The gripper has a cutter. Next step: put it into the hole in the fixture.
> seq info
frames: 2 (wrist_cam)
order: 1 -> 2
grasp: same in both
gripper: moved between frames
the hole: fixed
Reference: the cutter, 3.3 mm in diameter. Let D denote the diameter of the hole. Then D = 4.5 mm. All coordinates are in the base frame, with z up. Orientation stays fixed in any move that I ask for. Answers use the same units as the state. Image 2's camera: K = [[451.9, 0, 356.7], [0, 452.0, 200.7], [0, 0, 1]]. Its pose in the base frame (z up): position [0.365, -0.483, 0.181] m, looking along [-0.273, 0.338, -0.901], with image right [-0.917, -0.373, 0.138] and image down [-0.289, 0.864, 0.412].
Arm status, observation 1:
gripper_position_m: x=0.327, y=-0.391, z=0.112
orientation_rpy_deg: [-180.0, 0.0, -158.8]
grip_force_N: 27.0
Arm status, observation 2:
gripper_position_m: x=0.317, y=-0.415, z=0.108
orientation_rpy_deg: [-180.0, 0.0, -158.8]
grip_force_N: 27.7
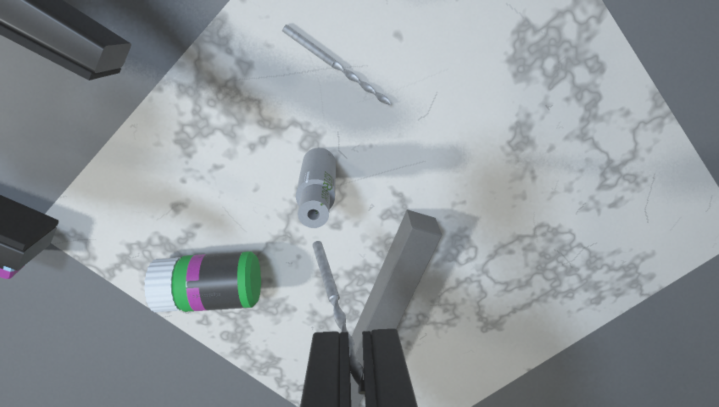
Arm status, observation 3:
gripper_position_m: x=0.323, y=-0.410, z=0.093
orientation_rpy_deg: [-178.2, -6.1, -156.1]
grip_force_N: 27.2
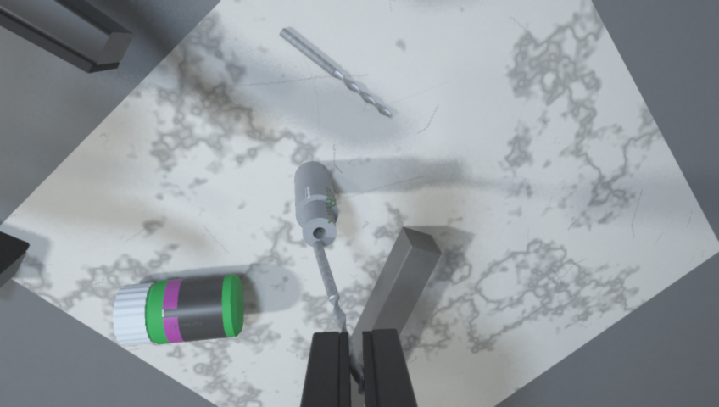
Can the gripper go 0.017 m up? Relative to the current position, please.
x=0.000, y=0.000, z=0.017
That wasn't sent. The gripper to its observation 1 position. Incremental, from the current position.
x=0.004, y=0.019, z=0.019
